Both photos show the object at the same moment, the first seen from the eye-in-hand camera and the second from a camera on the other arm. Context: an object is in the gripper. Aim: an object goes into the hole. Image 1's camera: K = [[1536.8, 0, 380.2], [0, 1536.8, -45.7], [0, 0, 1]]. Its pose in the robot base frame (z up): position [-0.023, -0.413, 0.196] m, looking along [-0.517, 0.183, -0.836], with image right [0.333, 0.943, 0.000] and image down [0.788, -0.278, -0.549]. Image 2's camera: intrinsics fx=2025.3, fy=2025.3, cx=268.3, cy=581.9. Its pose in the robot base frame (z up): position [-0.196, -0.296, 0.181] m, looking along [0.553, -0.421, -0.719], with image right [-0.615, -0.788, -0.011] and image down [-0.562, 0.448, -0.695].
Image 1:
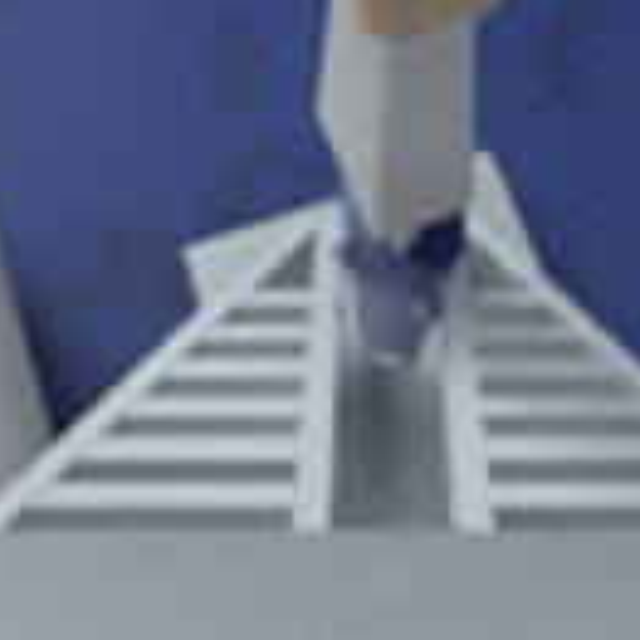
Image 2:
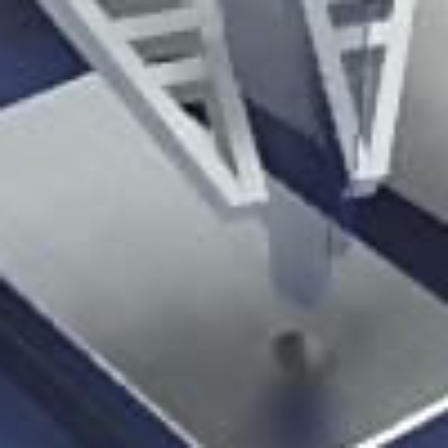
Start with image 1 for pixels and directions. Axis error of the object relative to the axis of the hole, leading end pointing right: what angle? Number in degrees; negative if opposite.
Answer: -1
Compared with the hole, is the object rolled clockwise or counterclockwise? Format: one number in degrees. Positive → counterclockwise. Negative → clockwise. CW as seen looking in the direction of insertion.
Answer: 2
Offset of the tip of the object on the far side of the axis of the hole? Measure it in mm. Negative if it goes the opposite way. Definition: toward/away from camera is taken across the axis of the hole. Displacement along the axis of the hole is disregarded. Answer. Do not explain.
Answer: -2.2
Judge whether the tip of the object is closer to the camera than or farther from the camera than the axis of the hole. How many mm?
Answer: 2.2 mm closer
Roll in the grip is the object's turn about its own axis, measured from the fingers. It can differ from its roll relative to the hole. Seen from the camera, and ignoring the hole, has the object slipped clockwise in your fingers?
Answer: No
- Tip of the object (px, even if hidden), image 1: [383, 324]
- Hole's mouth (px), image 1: [388, 324]
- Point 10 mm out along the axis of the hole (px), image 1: [389, 286]
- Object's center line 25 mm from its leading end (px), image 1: [390, 219]
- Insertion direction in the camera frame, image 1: [0.00, 0.55, 0.84]
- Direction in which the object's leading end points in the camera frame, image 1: [-0.02, 0.54, 0.84]
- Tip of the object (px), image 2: [300, 292]
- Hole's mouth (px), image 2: [302, 355]
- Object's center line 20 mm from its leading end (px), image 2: [295, 119]
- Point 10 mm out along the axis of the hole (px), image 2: [302, 275]
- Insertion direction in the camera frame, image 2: [0.01, 0.70, 0.72]
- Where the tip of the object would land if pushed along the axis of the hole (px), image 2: [300, 341]
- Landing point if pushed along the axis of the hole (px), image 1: [383, 346]
